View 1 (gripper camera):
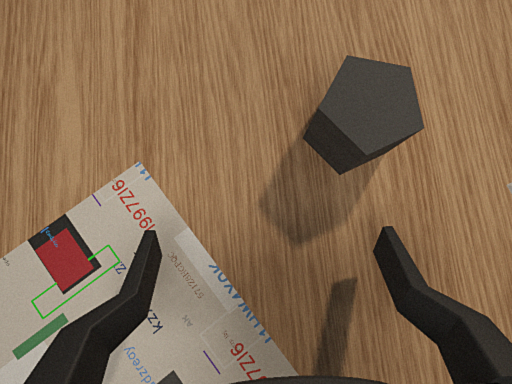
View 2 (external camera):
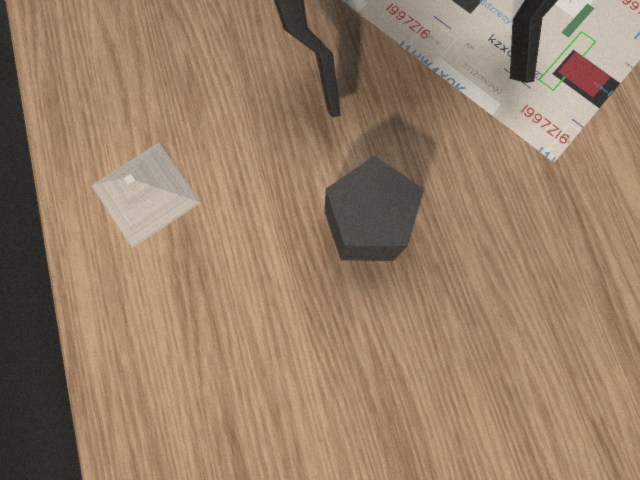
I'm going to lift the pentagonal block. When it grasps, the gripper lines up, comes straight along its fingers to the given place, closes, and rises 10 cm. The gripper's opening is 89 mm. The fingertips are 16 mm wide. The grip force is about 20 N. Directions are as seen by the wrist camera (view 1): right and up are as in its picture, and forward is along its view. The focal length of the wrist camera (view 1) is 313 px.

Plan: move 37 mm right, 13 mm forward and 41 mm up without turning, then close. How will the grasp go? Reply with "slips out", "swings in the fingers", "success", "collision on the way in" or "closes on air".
success

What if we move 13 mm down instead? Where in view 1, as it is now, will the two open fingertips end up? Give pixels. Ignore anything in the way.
(159, 275) and (377, 270)
